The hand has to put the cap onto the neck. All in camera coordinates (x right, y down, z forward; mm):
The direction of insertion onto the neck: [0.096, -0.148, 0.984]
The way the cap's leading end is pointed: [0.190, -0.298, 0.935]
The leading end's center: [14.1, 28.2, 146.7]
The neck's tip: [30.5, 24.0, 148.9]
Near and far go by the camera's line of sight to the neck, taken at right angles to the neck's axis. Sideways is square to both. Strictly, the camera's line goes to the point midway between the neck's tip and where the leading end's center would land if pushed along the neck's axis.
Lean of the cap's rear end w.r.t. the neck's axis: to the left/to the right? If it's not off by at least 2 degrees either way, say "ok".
left
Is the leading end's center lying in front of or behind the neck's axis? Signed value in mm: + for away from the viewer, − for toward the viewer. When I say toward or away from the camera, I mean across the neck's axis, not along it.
0.9
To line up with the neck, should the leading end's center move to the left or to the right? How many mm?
right, 16.4 mm
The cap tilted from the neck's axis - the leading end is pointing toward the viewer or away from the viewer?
toward
